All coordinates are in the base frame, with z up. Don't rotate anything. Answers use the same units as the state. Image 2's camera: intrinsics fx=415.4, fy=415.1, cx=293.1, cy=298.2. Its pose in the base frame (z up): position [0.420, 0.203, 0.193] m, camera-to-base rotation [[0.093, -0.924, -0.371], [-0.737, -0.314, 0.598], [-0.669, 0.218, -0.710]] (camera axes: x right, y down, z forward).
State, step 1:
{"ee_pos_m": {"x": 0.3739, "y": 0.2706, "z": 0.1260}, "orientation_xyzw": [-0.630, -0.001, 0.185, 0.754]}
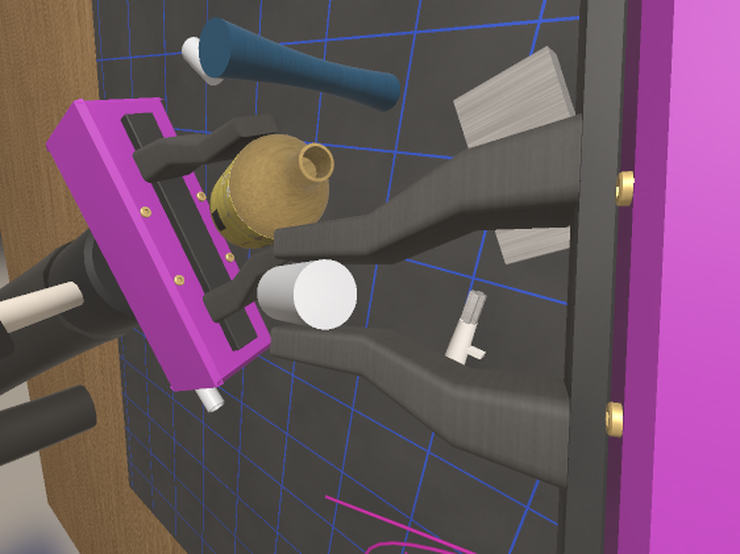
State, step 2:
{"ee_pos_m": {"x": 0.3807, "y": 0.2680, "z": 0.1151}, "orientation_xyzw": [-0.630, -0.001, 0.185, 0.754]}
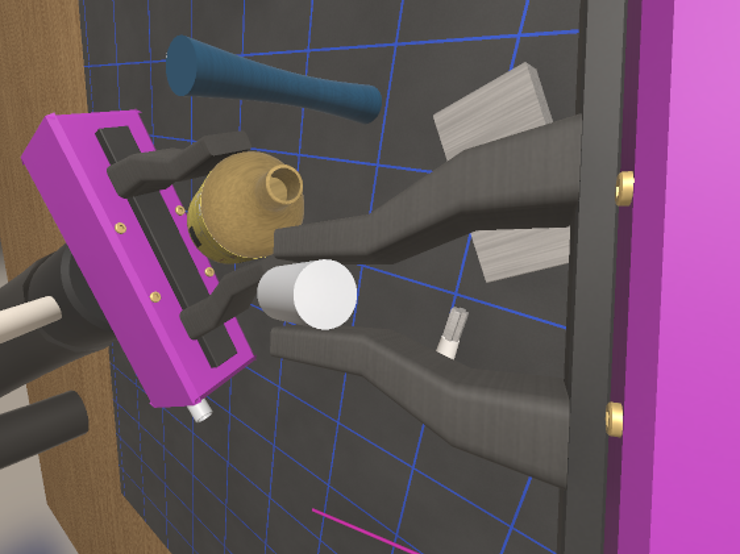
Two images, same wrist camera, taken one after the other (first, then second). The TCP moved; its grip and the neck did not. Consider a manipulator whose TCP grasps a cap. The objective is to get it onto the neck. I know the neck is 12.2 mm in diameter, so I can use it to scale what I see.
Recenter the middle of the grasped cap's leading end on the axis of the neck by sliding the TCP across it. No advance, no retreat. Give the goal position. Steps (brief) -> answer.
Now at {"x": 0.3807, "y": 0.2680, "z": 0.1151}
Move by {"x": 0.0308, "y": 0.0096, "z": -0.0072}
x: 0.3807 + 0.0308 = 0.4115
y: 0.2680 + 0.0096 = 0.2776
z: 0.1151 - 0.0072 = 0.1079
=> {"x": 0.4115, "y": 0.2776, "z": 0.1079}
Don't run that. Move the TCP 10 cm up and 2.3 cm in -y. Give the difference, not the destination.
{"x": 0.0000, "y": -0.0230, "z": 0.1000}
